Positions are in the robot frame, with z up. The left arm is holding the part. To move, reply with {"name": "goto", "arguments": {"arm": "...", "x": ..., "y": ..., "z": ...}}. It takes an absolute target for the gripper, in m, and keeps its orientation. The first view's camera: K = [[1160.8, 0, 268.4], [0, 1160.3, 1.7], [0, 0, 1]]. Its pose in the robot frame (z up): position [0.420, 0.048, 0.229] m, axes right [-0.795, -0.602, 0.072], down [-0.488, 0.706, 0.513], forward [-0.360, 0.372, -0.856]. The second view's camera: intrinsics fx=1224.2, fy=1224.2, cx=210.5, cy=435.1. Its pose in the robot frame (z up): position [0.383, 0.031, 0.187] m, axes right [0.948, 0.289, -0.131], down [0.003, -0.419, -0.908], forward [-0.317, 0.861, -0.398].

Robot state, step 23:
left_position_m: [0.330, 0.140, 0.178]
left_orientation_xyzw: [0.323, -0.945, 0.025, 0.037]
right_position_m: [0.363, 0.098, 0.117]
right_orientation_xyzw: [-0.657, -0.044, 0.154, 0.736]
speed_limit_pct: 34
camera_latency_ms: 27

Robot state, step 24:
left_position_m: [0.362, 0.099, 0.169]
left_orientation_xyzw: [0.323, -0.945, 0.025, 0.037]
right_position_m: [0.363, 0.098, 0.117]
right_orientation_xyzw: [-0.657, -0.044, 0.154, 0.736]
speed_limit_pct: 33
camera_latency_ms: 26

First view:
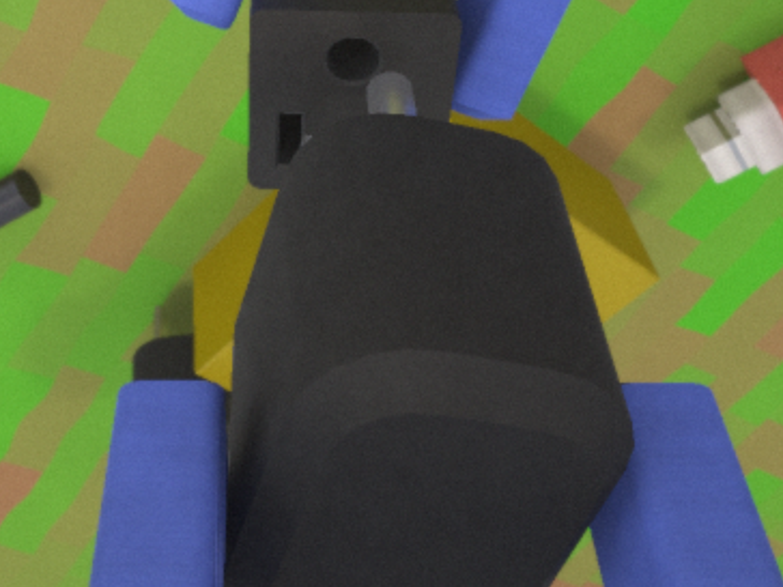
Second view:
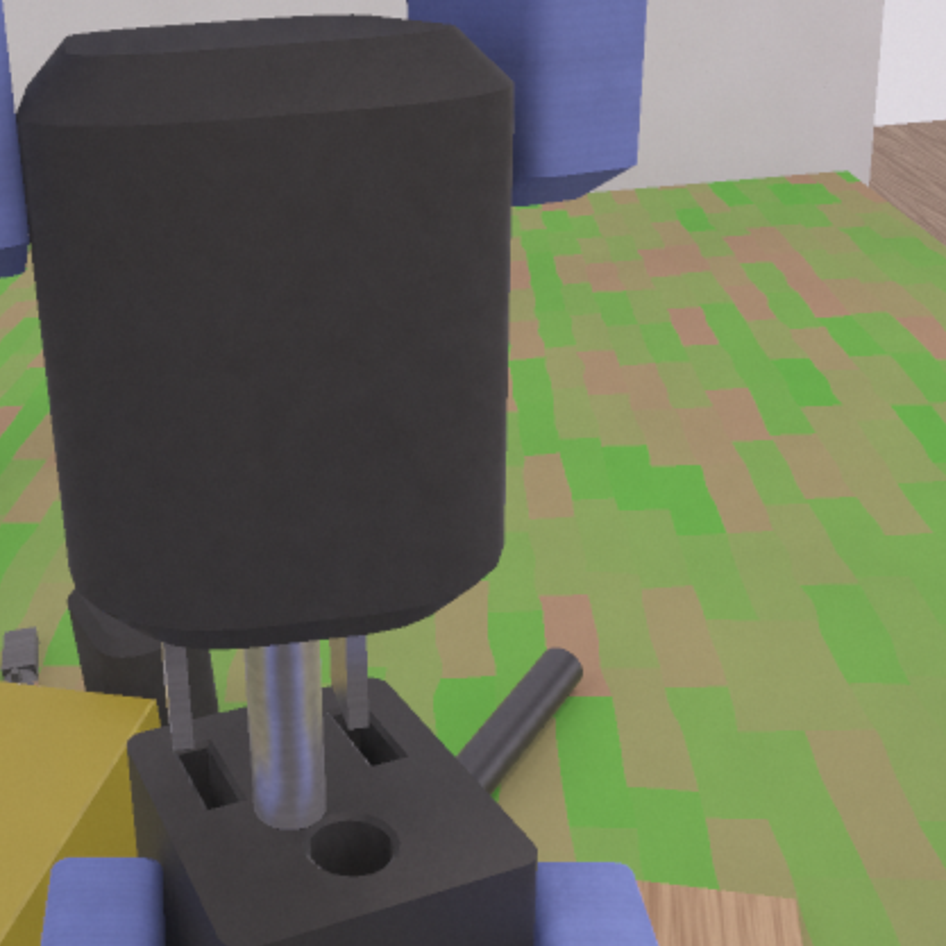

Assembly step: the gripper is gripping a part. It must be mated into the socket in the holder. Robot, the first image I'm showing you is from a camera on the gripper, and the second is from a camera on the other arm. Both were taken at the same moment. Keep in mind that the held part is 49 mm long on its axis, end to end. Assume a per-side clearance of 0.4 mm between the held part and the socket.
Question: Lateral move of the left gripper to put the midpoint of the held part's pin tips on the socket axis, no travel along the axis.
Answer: {"name": "goto", "arguments": {"arm": "left", "x": 0.365, "y": 0.099, "z": 0.169}}
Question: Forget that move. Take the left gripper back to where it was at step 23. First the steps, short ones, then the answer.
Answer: Now at [0.362, 0.099, 0.169]
Move by [-0.032, 0.041, 0.009]
x: 0.362 - 0.032 = 0.330
y: 0.099 + 0.041 = 0.140
z: 0.169 + 0.009 = 0.178
=> {"name": "goto", "arguments": {"arm": "left", "x": 0.330, "y": 0.140, "z": 0.178}}
